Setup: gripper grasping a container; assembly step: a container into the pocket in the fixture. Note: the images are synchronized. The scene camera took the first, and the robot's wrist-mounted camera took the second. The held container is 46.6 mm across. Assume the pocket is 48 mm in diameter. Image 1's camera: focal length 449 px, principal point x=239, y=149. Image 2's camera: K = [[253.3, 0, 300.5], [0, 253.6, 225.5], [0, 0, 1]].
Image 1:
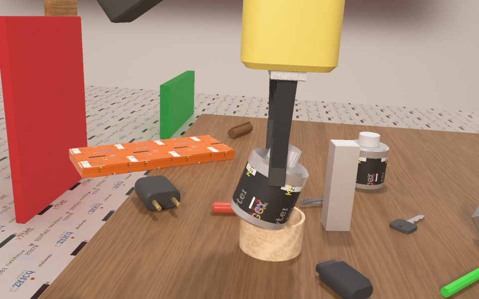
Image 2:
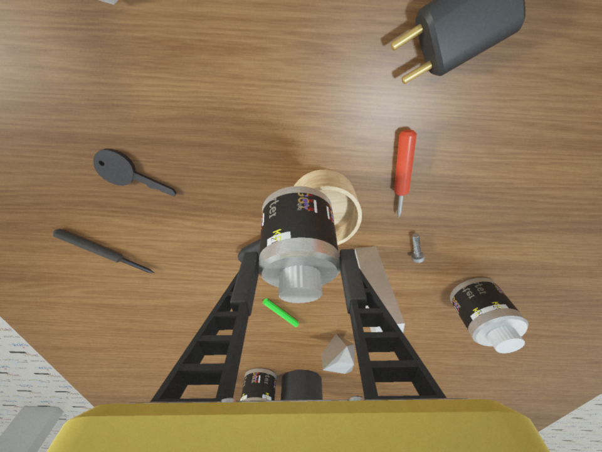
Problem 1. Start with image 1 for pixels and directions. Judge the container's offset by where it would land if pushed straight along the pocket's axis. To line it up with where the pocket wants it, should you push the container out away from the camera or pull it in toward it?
Push out
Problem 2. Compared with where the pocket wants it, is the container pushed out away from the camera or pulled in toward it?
Pulled in
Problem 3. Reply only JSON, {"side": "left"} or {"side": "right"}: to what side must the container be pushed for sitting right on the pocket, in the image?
{"side": "right"}
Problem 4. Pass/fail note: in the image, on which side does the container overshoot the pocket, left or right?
Left
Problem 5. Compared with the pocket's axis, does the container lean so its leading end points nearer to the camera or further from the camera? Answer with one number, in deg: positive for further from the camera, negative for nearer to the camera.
-3
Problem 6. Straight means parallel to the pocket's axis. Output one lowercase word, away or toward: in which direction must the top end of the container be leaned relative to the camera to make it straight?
toward
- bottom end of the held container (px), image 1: x=256, y=215
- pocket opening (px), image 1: x=272, y=214
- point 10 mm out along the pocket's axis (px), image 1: x=273, y=203
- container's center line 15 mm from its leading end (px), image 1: x=264, y=198
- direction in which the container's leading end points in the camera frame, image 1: [-0.37, 0.89, 0.25]
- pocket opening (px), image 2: x=325, y=219
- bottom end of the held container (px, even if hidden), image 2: x=297, y=208
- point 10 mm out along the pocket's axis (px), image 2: x=326, y=227
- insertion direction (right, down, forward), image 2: [0.00, -0.57, 0.82]
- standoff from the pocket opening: 7 mm
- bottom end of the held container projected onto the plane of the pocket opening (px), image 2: x=297, y=203
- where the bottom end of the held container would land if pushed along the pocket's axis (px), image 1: x=256, y=223
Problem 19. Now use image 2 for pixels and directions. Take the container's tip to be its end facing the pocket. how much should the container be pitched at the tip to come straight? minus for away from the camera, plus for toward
-19°
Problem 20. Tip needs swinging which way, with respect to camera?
Away from the camera.
